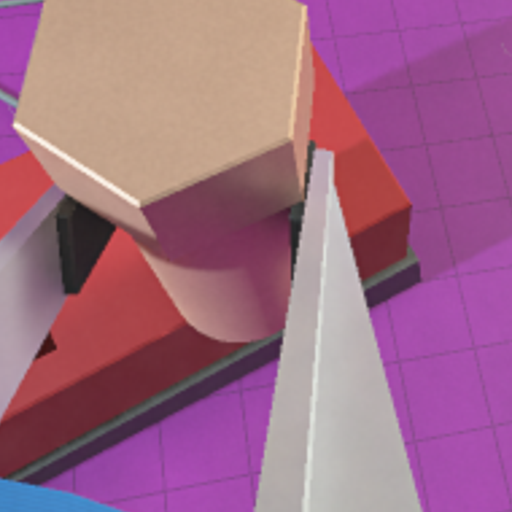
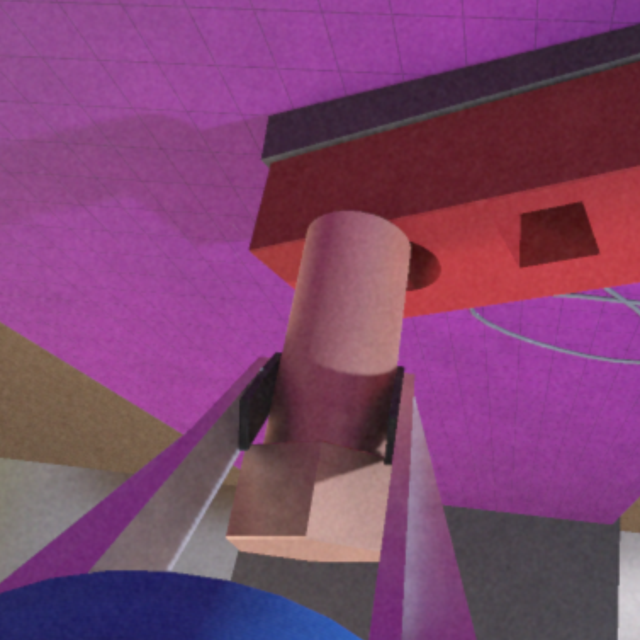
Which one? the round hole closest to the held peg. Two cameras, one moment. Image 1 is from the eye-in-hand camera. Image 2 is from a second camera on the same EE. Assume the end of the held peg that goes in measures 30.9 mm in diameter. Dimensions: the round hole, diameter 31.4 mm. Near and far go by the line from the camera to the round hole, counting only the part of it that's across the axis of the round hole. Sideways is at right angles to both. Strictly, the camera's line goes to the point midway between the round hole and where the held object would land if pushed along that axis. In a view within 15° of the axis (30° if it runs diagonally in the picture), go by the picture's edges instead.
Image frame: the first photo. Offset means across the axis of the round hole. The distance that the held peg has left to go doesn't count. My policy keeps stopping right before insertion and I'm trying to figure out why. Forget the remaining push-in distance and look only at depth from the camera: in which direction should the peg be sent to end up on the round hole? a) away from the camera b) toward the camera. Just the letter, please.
a
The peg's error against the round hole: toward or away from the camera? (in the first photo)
Toward
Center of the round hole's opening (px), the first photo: (202, 212)
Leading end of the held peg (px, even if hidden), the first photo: (244, 273)
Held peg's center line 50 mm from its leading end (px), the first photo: (210, 182)
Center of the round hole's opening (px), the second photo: (393, 266)
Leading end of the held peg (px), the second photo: (360, 238)
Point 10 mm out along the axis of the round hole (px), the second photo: (390, 292)
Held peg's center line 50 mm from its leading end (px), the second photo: (335, 392)
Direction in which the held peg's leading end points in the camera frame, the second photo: [0.05, -0.90, 0.44]
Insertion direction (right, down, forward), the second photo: [0.05, -0.90, 0.44]
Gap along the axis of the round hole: 1.2 mm
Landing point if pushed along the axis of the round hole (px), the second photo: (360, 235)
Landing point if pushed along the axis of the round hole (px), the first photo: (245, 275)
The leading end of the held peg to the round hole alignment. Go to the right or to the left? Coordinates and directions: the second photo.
Right
